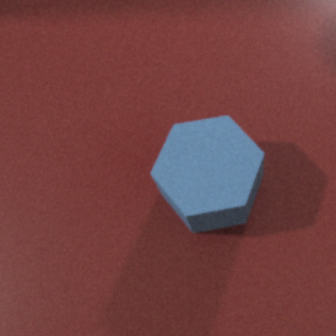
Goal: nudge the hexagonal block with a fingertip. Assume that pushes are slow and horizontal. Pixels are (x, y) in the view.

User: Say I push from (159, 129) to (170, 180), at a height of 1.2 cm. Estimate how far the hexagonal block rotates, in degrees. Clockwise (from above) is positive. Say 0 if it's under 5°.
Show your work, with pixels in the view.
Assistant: In the view, it goes mostly down.
The center of mass is at (210, 174). Projected to the push's height, it's at (211, 178).
The push's line passes left of the center of mass.
Pushing down, left of the center of mass, turns it counterclockwise.
Answer: -18
